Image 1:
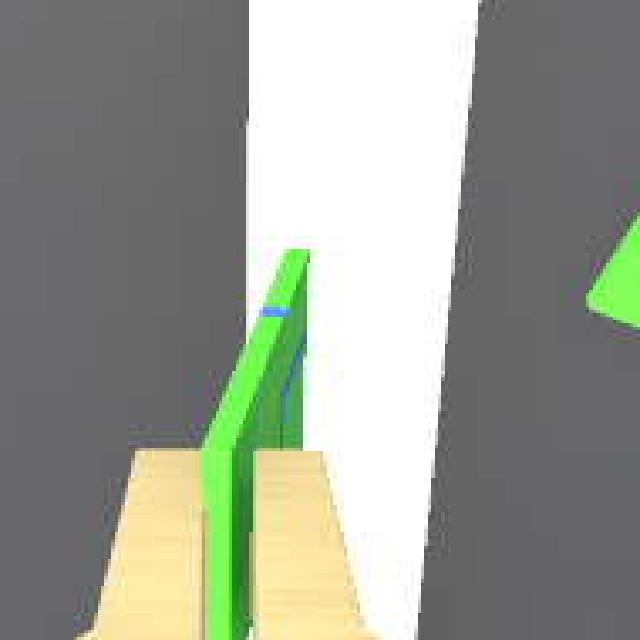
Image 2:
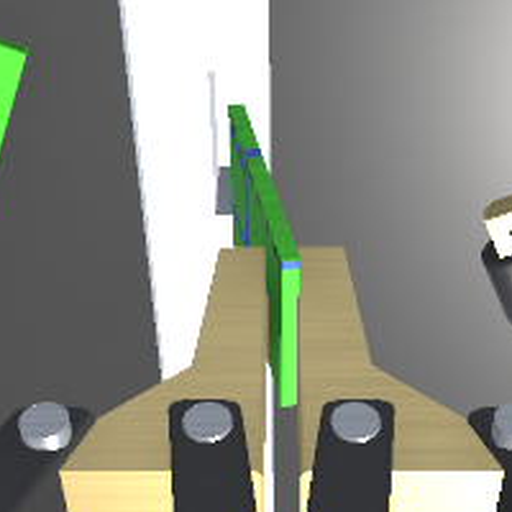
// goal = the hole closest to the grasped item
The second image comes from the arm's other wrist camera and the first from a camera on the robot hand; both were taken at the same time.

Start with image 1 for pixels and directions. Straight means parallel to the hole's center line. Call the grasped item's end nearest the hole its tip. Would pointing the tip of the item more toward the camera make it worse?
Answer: No
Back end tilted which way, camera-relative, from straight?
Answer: Toward the camera.
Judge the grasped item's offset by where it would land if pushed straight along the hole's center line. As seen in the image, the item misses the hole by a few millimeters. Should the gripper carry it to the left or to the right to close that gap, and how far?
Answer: To the right, 2.5 mm
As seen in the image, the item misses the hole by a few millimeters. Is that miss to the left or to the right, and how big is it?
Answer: To the left, 2.5 mm
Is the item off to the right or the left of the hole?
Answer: It's off to the left.
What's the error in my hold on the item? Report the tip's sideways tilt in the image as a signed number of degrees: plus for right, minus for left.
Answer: 13°
